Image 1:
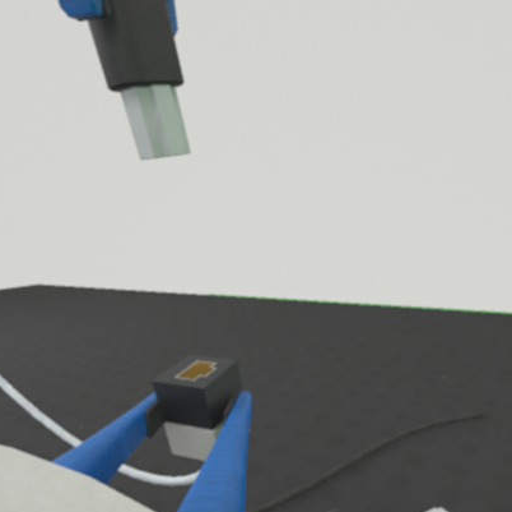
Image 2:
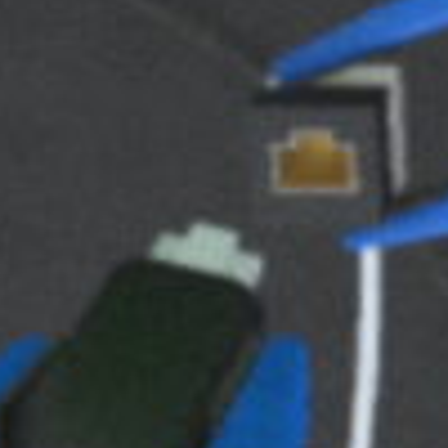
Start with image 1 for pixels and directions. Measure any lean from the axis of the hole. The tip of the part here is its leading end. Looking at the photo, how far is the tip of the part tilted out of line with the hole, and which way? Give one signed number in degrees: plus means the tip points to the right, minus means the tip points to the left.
4°
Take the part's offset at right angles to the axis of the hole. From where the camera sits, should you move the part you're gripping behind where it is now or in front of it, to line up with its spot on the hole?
Behind
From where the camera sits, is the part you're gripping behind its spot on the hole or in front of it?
In front
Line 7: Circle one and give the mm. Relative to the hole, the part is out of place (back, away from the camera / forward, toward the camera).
Forward, toward the camera, 3 mm
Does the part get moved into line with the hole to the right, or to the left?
left
